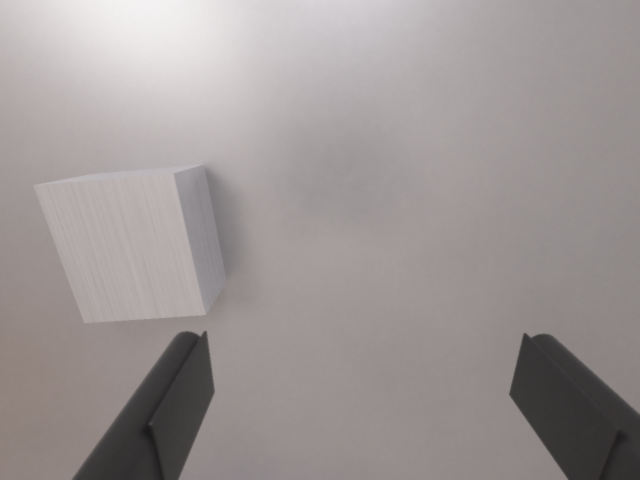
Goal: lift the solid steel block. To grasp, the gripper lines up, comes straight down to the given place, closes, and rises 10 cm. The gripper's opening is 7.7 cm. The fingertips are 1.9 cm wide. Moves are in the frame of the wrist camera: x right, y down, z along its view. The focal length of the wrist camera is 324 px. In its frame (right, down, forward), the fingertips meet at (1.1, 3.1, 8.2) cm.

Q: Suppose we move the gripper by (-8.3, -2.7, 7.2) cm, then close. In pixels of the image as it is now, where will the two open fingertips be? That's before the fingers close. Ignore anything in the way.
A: (87, 247) and (248, 248)

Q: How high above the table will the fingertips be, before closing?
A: 1.1 cm

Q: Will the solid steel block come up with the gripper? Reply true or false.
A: true

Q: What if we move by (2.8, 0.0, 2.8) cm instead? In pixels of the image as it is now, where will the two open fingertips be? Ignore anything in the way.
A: (320, 330) and (548, 332)
